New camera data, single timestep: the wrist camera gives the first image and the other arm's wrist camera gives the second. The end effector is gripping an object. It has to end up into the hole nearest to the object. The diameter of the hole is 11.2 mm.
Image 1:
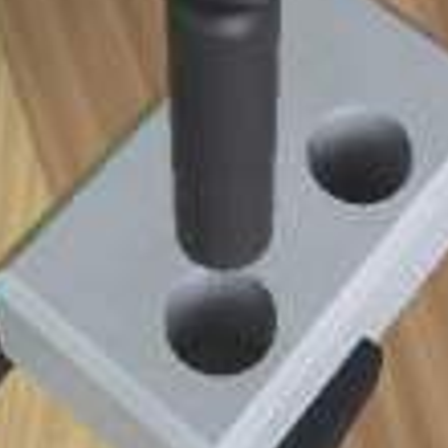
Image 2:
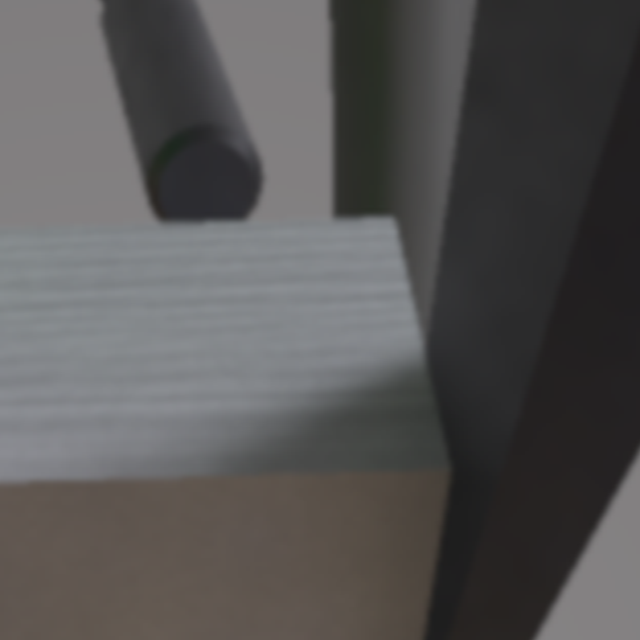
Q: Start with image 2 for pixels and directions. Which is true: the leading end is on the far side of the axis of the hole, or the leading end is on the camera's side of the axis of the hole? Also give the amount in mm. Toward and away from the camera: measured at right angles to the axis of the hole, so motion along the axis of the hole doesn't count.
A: Far side, 0.1 mm

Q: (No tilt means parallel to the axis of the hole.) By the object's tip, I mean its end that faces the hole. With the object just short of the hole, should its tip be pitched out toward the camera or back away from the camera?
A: Back away from the camera

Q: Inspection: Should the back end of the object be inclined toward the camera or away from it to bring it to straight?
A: The back end should be inclined 5° toward the camera.

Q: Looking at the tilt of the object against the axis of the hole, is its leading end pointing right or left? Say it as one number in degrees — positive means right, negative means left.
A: 6
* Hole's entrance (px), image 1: [220, 319]
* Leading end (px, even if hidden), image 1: [224, 232]
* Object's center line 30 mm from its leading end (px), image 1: [222, 22]
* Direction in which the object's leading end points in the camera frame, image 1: [0.01, 0.71, 0.71]
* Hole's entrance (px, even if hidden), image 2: [219, 376]
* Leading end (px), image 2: [206, 188]
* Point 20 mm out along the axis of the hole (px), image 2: [204, 205]
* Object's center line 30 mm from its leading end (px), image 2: [156, 36]
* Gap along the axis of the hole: 22.3 mm
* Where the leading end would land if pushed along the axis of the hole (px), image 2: [224, 376]
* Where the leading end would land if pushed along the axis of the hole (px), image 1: [223, 320]

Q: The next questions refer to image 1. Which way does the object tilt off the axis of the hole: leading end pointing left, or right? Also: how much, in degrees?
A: 0°

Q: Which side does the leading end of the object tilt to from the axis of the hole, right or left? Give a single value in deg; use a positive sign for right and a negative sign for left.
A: 0

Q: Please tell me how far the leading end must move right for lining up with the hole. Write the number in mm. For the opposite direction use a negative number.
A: -0.3
